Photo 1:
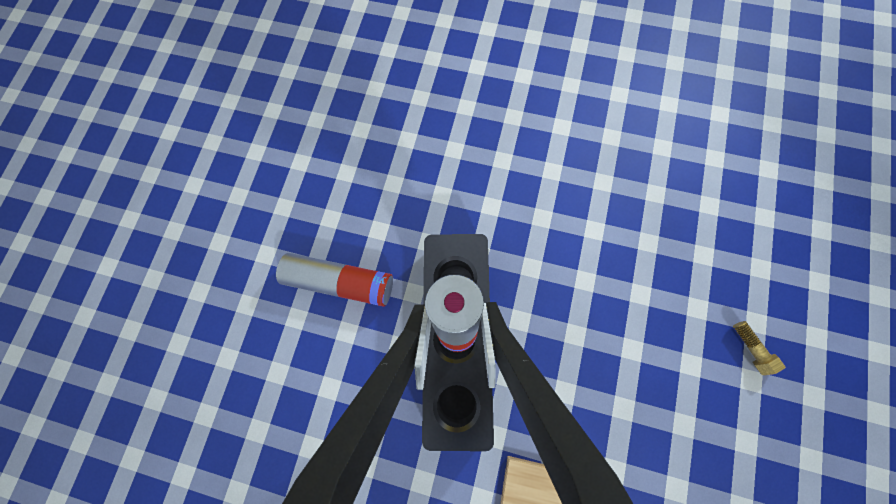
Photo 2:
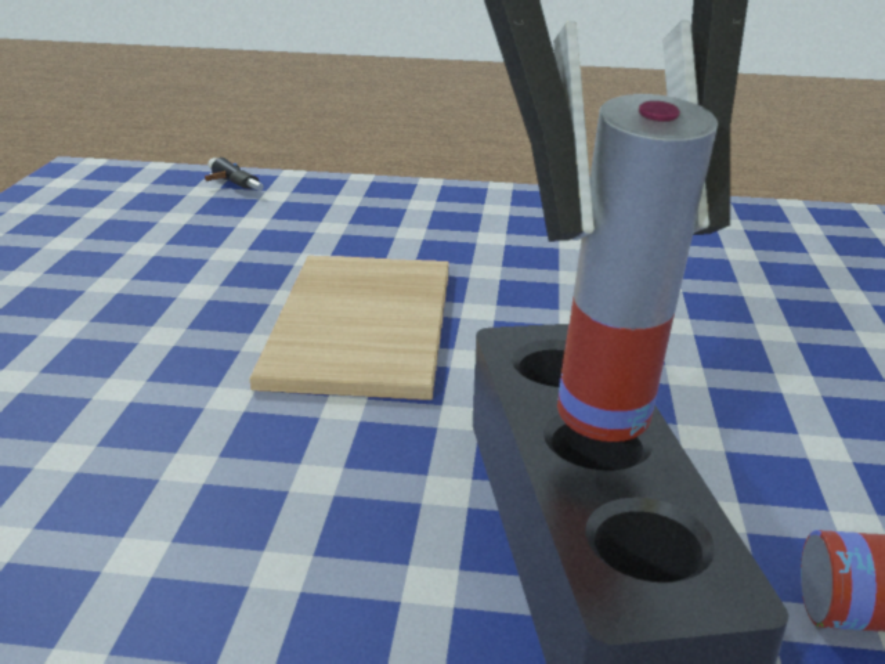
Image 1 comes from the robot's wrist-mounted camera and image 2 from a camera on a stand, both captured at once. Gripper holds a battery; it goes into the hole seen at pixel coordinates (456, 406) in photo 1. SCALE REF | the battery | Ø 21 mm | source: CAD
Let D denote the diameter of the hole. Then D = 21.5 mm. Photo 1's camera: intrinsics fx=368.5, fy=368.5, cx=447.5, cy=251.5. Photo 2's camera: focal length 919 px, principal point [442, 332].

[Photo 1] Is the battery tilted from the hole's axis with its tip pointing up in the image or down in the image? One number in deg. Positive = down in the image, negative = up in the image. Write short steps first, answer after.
Tip at [457, 331]
50 mm back along its center line: [455, 313]
If it were straight, that would be at [455, 329]
The difference has a component of 16.2 px up in the image
At about 2.52 px/mm, that's 16.2 / 2.52 = 6.4 mm
Its rear end leans asin(6.4 / 50) = 7° that way, so its tip points down in the image
Answer: 7
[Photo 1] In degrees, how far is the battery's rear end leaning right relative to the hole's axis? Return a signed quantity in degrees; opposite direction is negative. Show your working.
Tip at [457, 331]
50 mm back along its center line: [455, 313]
If it were straight, that would be at [455, 329]
The difference has a component of 0.4 px right
At about 2.48 px/mm, that's 0.4 / 2.48 = 0.2 mm
Its rear end leans asin(0.2 / 50) = 0° that way
Answer: 0
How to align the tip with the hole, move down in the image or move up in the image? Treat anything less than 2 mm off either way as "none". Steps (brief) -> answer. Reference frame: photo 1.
Tip at [457, 331], hole at [456, 406]
Gap along the axis ≈ 10.4 mm
Pushed straight in, it lands at [457, 331]
Its miss has a component of 74.9 px up in the image
Scale that way ≈ 1.91 px/mm
Offset = 74.9 / 1.91 = 39.2 mm
Answer: down
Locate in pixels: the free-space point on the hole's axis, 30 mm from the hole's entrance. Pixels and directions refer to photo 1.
[455, 418]
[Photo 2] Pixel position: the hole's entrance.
[559, 362]
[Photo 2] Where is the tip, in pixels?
[604, 410]
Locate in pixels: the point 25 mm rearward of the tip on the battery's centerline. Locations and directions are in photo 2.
[620, 319]
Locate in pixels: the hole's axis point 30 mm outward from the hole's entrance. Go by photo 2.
[569, 259]
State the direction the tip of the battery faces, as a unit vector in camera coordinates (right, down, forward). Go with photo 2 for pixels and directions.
[-0.04, 0.81, 0.58]
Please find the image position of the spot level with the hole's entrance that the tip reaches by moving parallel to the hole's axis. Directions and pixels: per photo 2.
[599, 448]
